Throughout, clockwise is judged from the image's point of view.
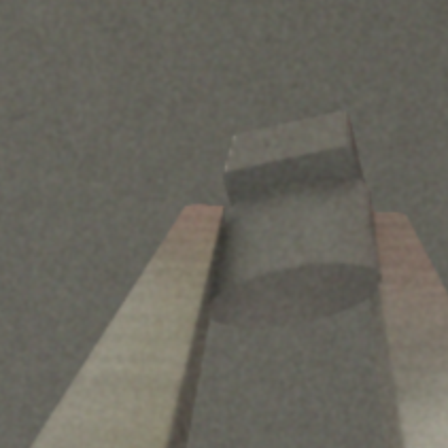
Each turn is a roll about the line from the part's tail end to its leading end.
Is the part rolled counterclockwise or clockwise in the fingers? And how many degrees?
16 deg counterclockwise
